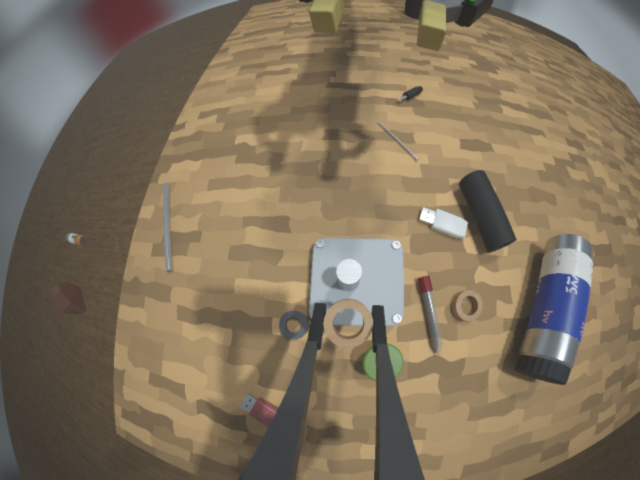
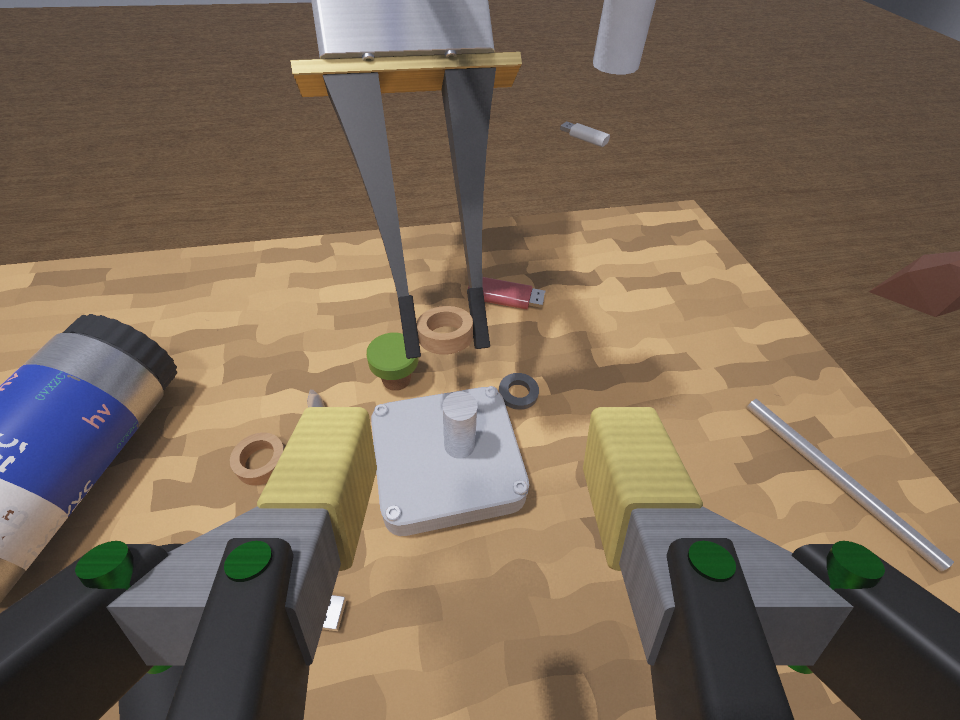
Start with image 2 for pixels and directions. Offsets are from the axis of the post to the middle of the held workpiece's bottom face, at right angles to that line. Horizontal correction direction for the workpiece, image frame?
right

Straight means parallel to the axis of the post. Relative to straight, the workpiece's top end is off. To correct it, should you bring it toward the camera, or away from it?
toward

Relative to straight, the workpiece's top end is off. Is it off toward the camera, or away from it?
away

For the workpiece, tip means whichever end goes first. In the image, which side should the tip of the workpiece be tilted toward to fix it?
Left

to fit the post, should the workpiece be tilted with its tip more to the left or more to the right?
left

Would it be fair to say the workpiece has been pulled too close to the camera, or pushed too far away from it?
pushed

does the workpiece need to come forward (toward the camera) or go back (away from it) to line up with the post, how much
forward, 29 mm

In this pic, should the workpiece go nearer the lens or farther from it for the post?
Nearer
